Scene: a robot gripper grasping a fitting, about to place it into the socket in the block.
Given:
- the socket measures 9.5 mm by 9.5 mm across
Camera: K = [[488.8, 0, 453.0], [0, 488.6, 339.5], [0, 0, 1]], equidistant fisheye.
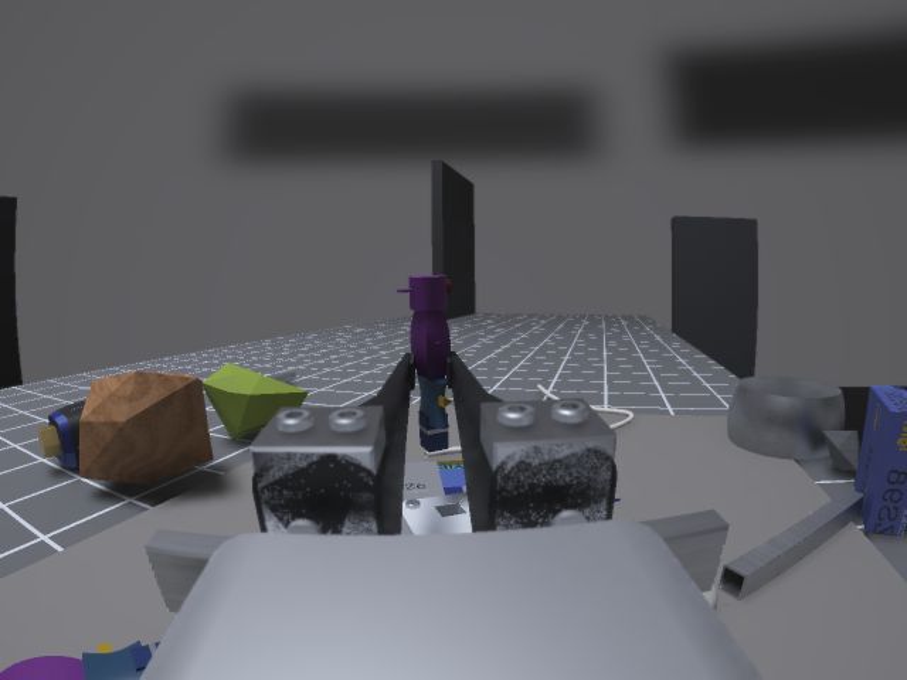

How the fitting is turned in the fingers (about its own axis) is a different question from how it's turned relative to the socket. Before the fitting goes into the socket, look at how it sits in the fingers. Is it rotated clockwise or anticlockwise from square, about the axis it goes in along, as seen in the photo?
It's rotated anticlockwise from square.
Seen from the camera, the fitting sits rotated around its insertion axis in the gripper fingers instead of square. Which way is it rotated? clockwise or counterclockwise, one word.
counterclockwise
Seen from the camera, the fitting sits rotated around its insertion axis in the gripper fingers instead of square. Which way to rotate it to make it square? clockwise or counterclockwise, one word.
clockwise
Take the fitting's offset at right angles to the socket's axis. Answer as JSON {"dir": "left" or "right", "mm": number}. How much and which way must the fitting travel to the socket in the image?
{"dir": "right", "mm": 5.6}
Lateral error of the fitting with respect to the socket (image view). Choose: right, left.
Left
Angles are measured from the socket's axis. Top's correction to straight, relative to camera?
4° away from the camera.
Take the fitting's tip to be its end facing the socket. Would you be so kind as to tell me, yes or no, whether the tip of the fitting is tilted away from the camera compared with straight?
Yes
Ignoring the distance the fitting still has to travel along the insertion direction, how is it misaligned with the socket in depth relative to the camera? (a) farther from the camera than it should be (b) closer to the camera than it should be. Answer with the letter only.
a
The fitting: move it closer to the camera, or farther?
Closer
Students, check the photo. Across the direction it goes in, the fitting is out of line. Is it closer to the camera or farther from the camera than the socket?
Farther
